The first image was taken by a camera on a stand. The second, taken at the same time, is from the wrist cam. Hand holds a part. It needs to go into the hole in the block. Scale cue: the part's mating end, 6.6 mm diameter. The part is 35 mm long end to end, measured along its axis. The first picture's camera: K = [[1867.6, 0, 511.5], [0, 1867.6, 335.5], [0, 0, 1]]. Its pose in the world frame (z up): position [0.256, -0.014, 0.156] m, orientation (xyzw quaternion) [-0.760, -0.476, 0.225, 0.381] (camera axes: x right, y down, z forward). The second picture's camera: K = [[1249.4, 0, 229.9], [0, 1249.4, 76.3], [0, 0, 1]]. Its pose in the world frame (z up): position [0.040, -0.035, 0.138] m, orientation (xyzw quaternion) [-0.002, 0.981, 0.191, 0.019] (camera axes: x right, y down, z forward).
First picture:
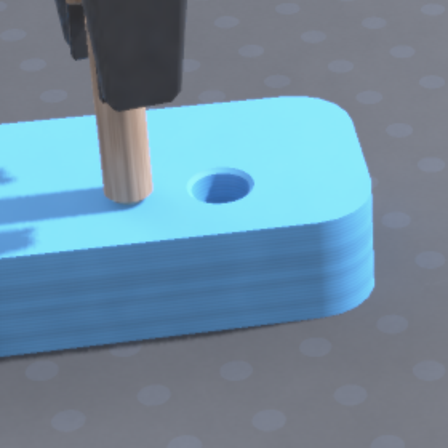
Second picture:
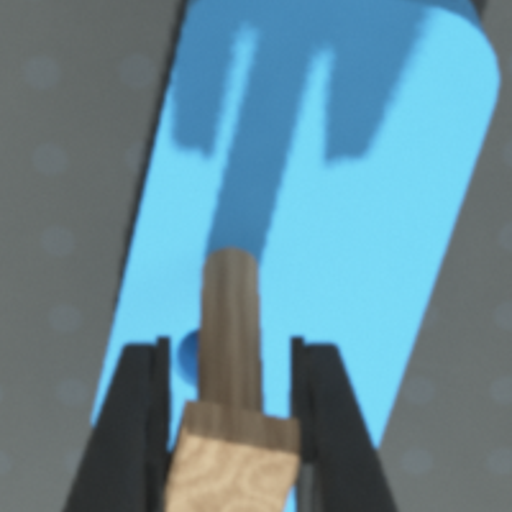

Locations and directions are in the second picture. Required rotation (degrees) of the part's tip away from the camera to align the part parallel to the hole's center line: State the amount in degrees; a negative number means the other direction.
1
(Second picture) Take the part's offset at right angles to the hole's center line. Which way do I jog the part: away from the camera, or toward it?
away
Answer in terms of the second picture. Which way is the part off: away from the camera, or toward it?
toward
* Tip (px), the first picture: (128, 195)
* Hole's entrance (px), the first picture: (220, 185)
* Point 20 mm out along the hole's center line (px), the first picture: (209, 56)
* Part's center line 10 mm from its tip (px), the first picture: (122, 129)
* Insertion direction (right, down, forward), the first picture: [-0.02, 0.79, 0.61]
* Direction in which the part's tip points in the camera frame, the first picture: [-0.03, 0.82, 0.57]
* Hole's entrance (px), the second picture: (210, 358)
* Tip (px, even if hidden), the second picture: (230, 268)
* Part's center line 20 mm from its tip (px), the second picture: (230, 379)
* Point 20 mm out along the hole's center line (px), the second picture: (199, 473)
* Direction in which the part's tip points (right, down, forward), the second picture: [0.00, -0.40, 0.92]
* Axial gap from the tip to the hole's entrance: 0.3 mm
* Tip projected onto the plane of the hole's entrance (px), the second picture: (230, 267)
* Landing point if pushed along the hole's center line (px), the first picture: (129, 196)
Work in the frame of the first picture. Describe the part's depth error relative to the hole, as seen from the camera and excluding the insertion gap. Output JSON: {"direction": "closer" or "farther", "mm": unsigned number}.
{"direction": "closer", "mm": 0.9}
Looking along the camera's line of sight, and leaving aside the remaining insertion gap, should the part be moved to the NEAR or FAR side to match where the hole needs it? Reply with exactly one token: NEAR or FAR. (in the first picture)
FAR
